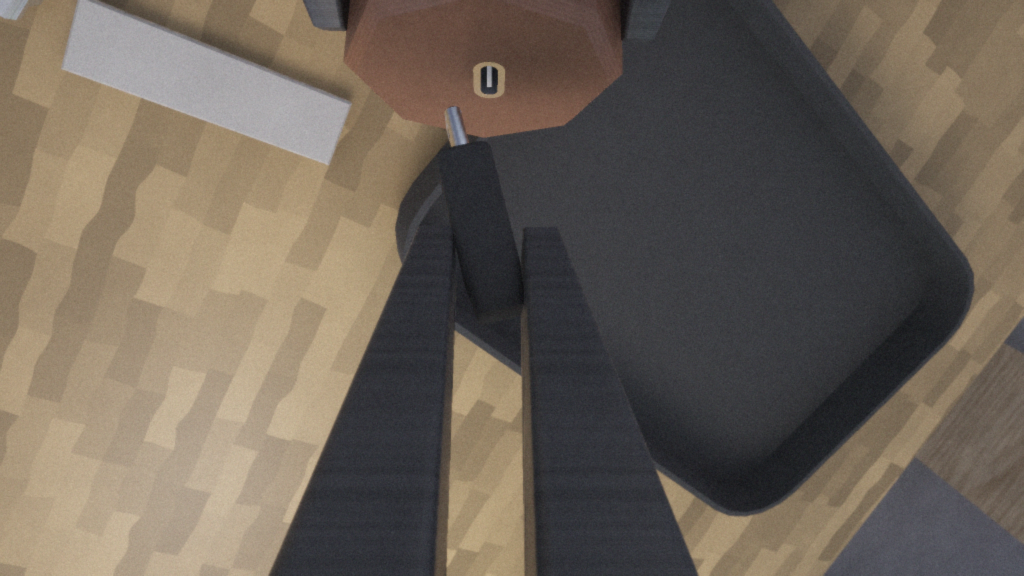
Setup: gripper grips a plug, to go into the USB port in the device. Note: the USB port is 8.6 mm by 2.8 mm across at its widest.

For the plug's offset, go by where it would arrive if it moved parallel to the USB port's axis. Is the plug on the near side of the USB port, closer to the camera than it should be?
Yes

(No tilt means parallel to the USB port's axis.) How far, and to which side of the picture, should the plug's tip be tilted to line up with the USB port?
15.5° to the right

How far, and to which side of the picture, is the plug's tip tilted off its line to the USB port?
15.5° to the left

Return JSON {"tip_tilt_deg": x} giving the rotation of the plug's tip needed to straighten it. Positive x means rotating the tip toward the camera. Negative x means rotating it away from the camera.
{"tip_tilt_deg": -2.2}

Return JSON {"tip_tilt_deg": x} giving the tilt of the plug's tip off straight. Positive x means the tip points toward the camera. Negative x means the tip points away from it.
{"tip_tilt_deg": 2.2}

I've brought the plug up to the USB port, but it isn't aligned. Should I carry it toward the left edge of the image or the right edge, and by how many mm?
The right edge, 5.5 mm
